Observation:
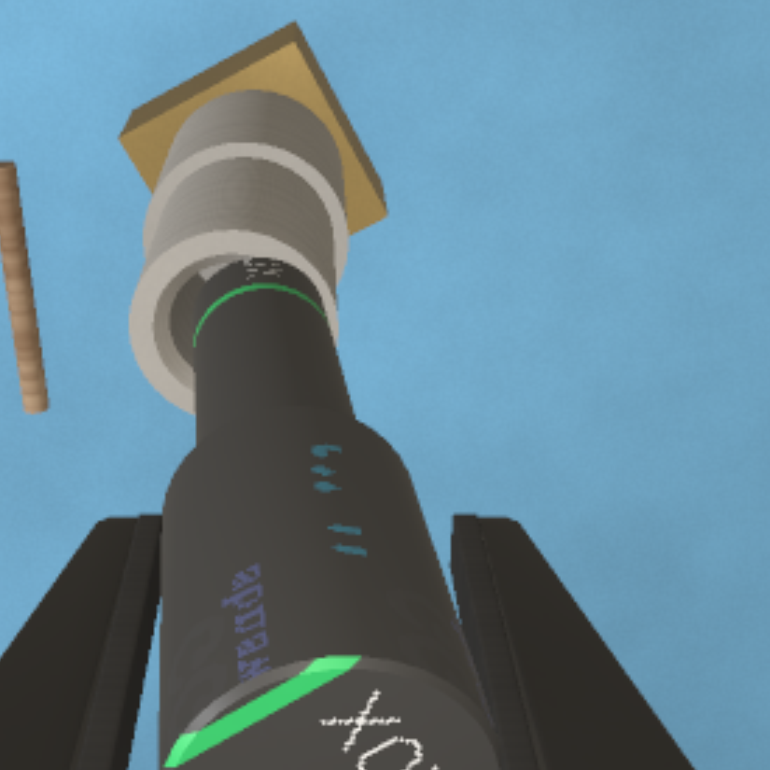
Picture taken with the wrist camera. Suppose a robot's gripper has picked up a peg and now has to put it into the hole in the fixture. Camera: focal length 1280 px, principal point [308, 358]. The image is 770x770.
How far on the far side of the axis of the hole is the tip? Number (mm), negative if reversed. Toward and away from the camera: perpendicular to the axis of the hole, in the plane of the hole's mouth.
-3.4
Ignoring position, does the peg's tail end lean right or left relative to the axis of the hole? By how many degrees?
right, 6 degrees
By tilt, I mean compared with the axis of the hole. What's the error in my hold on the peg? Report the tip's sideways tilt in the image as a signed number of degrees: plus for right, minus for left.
-6°
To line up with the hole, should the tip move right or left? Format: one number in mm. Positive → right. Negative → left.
-2.7
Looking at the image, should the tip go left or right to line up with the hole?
left
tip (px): [258, 319]
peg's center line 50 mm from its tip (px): [298, 569]
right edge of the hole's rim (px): [298, 337]
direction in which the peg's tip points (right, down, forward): [-0.10, -0.41, 0.91]
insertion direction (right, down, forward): [0.00, -0.41, 0.91]
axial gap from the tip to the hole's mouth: 4.3 mm
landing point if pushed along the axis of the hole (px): [260, 305]
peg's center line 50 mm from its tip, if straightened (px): [235, 569]
